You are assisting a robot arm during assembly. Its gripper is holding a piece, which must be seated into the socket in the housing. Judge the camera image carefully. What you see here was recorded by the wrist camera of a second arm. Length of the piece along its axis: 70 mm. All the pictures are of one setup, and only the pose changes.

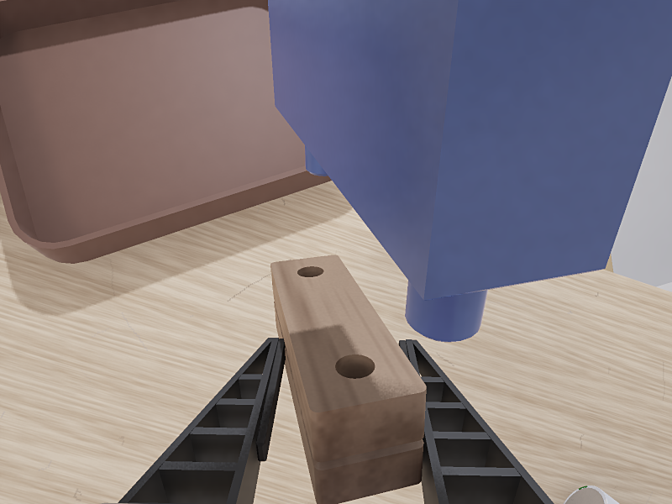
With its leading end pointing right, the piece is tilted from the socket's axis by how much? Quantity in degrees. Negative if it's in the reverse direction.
-1.7
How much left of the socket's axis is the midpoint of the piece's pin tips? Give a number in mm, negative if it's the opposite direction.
-7
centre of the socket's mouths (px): [328, 309]
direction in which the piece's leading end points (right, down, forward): [0.00, 0.87, 0.49]

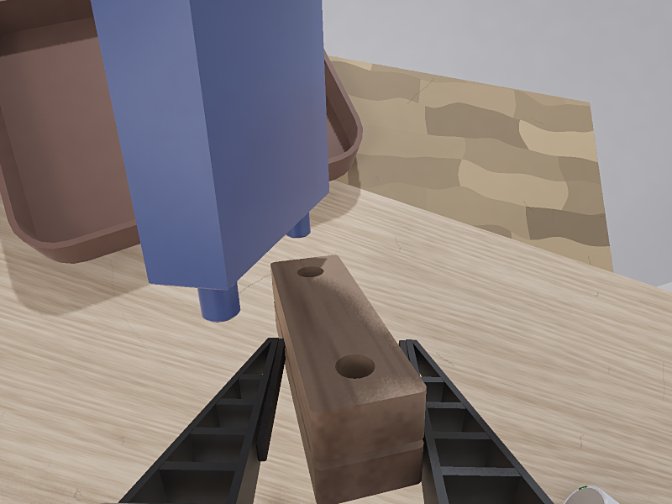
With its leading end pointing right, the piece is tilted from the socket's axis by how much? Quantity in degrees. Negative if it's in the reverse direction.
0.0
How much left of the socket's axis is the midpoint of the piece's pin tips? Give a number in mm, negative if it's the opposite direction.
+14
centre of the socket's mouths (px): [328, 309]
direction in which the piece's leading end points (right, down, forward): [0.03, 0.93, 0.36]

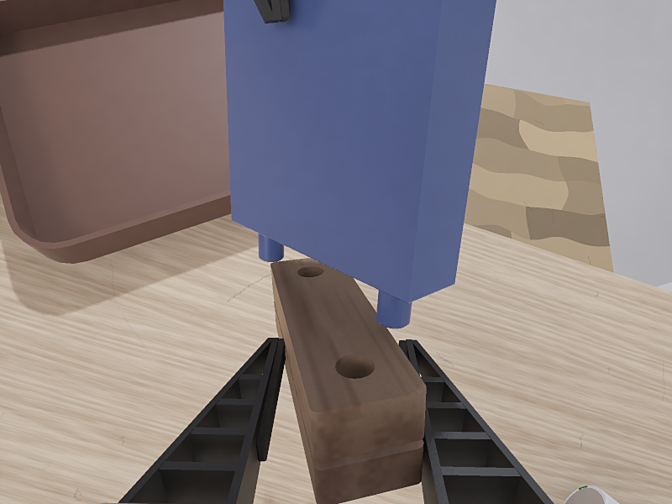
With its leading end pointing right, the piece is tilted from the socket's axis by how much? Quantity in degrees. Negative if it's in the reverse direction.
-4.5
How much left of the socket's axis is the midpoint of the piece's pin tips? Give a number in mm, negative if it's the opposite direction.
+1
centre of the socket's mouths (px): [328, 309]
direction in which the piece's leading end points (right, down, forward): [-0.05, 0.94, 0.34]

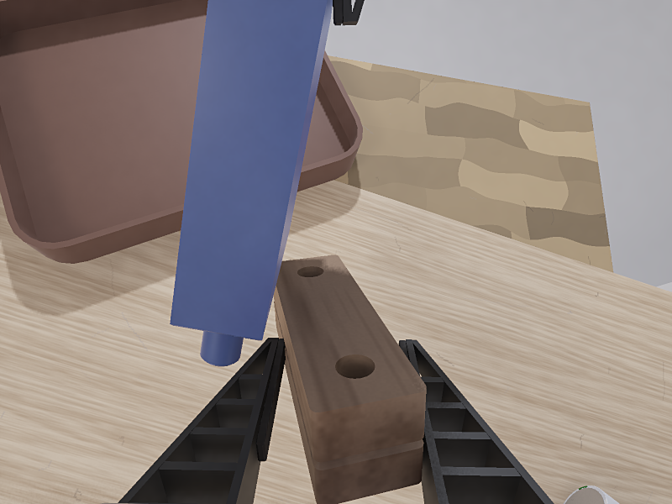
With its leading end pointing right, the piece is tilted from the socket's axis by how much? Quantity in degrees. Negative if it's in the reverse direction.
-14.7
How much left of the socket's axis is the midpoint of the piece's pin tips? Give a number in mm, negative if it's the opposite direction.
+21
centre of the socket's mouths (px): [328, 309]
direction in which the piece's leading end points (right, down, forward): [-0.22, 0.93, 0.30]

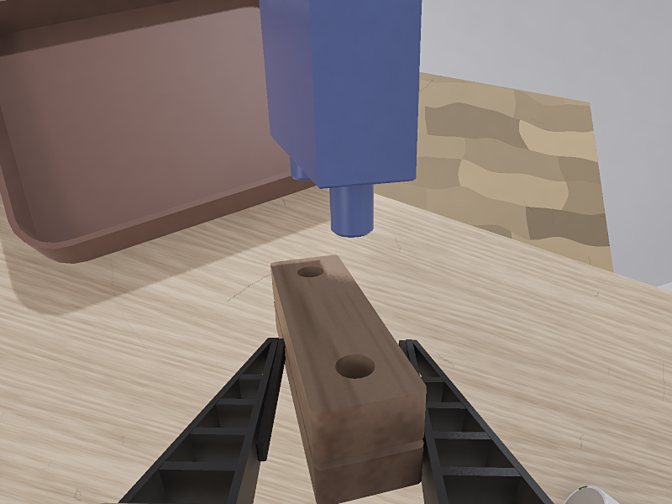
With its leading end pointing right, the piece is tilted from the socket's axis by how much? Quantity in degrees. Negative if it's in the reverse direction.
0.0
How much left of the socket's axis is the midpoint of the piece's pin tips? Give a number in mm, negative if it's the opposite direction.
0
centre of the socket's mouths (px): [328, 309]
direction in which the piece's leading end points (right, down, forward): [0.03, 0.93, 0.36]

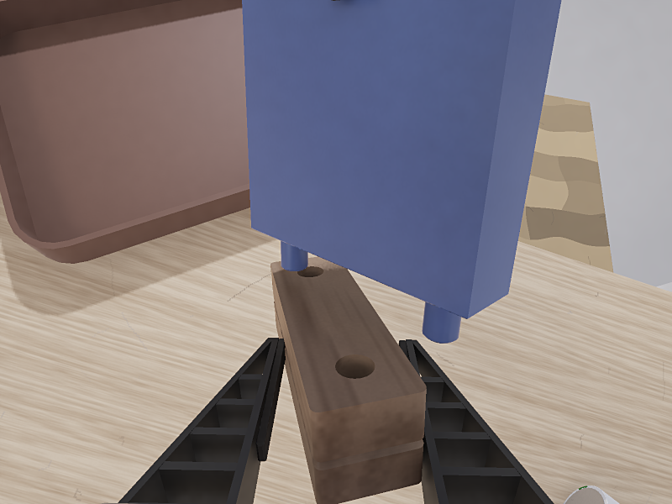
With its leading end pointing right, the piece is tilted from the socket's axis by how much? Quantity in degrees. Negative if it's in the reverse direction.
-3.5
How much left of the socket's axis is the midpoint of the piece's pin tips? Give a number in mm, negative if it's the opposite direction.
-7
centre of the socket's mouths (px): [328, 309]
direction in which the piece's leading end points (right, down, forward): [-0.03, 0.94, 0.35]

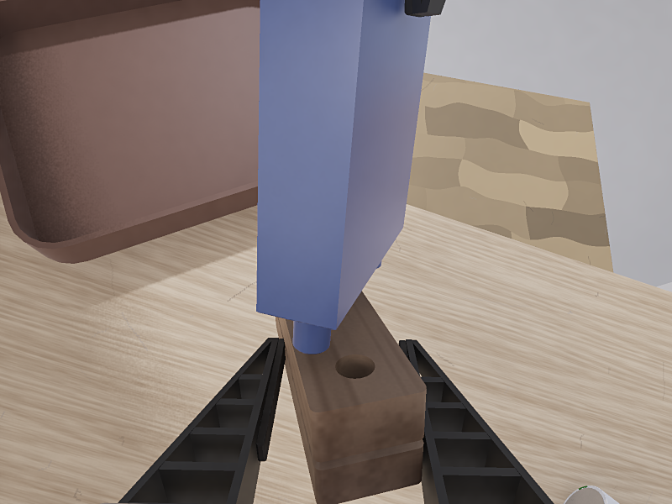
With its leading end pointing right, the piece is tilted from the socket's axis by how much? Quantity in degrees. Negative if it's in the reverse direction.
-6.1
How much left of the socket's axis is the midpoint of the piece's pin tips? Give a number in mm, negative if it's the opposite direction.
-4
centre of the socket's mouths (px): [328, 309]
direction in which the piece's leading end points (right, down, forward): [-0.08, 0.94, 0.34]

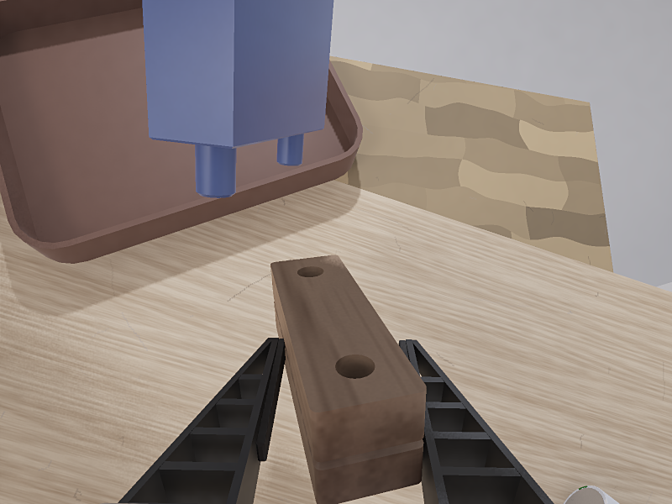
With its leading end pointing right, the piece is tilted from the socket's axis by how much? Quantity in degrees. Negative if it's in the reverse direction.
-7.0
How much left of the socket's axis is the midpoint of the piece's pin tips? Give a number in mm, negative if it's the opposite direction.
+14
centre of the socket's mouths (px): [328, 309]
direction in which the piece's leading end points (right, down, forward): [-0.09, 0.94, 0.32]
